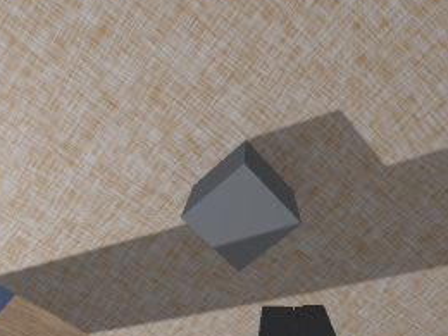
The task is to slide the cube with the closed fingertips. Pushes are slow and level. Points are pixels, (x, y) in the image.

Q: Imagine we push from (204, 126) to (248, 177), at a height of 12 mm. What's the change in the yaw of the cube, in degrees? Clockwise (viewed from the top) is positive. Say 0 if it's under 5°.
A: 39
